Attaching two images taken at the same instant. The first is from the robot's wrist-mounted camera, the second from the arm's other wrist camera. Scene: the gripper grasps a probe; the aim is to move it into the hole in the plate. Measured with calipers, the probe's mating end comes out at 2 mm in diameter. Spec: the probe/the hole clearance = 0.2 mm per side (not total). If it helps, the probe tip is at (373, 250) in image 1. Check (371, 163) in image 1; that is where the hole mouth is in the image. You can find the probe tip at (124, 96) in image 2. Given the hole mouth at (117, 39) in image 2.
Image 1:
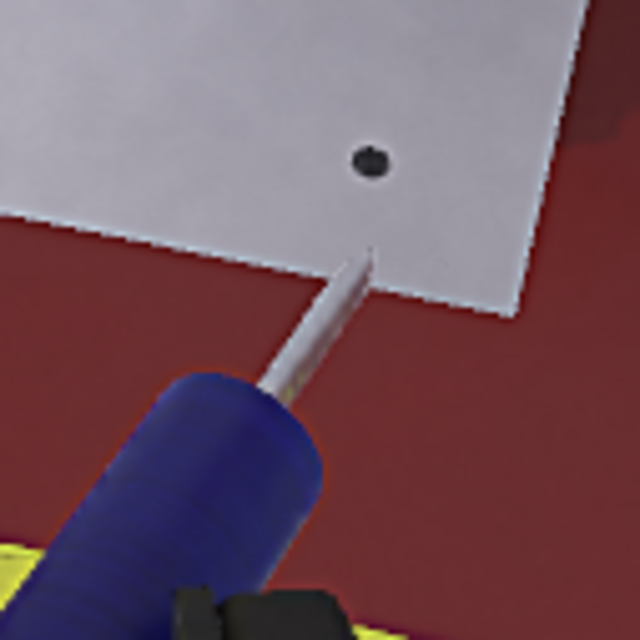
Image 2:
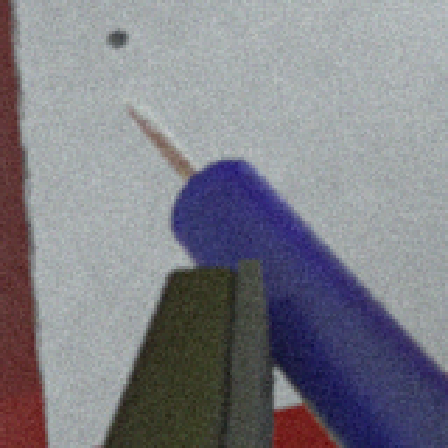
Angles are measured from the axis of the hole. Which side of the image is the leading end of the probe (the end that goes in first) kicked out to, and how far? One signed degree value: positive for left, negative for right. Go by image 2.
17°
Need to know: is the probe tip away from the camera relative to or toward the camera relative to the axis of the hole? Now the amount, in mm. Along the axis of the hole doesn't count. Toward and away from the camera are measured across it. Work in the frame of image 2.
away, 0.3 mm
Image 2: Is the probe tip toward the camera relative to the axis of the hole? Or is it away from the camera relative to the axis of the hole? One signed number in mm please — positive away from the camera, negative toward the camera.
0.3
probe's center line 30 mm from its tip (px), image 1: (136, 596)
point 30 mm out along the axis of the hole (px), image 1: (327, 513)
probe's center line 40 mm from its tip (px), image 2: (354, 365)
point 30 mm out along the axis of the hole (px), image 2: (169, 239)
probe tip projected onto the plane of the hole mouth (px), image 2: (111, 43)
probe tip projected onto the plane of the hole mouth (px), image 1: (383, 159)
